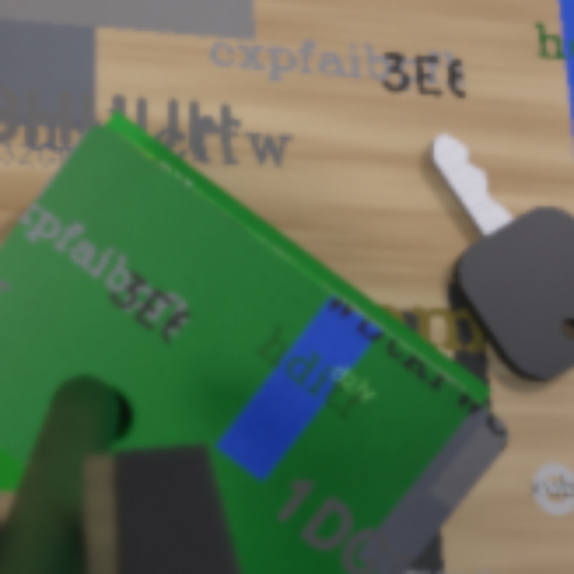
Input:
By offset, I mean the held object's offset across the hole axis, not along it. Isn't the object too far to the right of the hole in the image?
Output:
Yes

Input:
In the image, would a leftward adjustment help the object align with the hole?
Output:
Yes

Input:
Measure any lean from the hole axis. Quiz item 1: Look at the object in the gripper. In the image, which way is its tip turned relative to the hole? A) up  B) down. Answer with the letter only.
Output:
A

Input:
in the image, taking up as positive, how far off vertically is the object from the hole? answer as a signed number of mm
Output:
+7 mm

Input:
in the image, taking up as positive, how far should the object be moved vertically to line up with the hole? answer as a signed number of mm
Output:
-7 mm

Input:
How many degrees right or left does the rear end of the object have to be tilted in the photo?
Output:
3° left.

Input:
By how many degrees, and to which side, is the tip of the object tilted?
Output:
3° to the left

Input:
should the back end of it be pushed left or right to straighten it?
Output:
left
